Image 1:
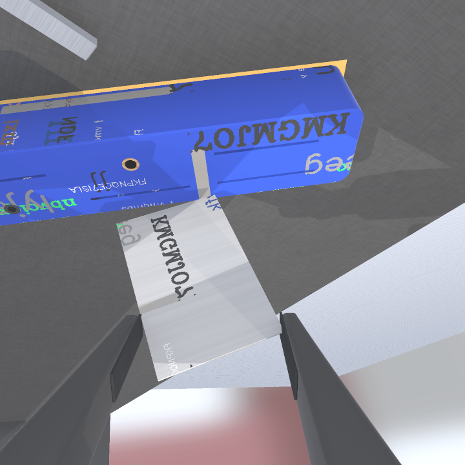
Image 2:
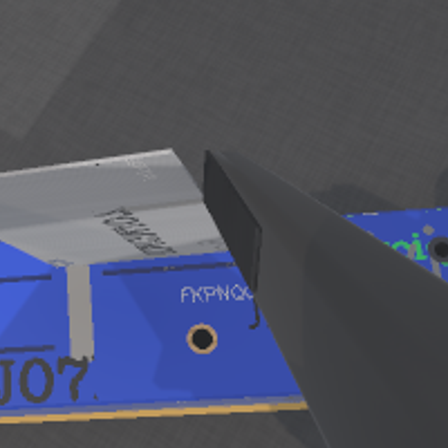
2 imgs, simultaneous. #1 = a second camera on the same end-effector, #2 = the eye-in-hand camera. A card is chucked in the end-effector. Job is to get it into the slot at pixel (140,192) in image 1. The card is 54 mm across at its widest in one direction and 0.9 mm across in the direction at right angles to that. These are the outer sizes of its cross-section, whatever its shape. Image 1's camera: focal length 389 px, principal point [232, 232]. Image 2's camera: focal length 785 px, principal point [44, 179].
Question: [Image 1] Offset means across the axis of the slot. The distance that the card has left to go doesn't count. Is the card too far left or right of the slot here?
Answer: right
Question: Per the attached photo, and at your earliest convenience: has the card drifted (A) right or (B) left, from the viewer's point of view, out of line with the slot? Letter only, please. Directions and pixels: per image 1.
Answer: A
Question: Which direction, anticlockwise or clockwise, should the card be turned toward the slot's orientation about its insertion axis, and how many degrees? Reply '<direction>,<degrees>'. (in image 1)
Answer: anticlockwise,2
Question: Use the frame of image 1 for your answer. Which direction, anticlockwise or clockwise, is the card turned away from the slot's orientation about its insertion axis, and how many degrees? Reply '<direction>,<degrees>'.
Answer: clockwise,2
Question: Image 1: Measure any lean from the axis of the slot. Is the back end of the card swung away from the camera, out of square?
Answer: No
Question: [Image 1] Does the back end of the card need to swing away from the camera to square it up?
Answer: Yes
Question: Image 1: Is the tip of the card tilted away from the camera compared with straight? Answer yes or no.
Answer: yes
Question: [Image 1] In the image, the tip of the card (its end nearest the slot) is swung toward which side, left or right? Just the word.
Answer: left
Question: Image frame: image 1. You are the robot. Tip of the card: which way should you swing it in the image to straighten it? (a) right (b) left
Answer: a
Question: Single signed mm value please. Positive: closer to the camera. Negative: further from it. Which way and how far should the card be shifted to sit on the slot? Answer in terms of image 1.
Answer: -2
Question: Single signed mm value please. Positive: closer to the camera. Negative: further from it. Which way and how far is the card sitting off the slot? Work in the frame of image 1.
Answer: 2
